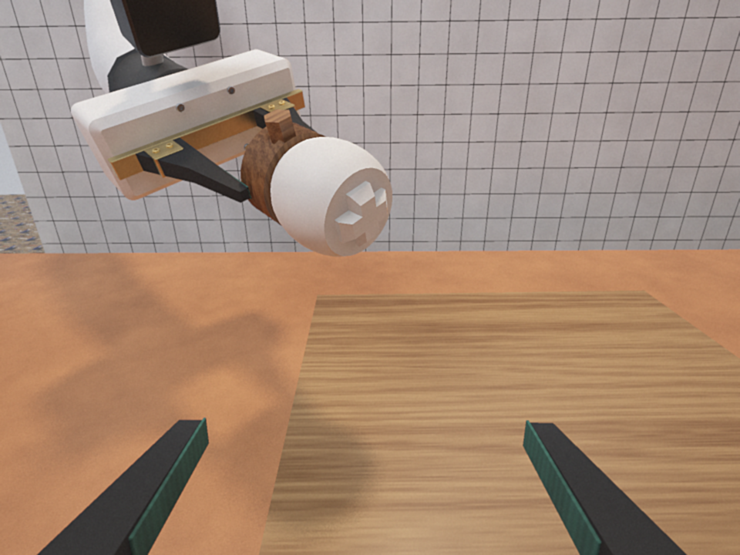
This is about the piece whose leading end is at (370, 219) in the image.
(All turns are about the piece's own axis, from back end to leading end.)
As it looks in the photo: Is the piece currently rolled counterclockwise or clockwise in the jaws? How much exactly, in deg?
counterclockwise, 4.6 degrees

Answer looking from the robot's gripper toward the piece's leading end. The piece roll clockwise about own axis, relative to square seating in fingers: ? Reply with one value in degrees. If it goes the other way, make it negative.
4.6

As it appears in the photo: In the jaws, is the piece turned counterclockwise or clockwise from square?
counterclockwise

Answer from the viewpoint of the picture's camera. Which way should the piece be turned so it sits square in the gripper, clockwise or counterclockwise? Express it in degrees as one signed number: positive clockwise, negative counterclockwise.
4.6
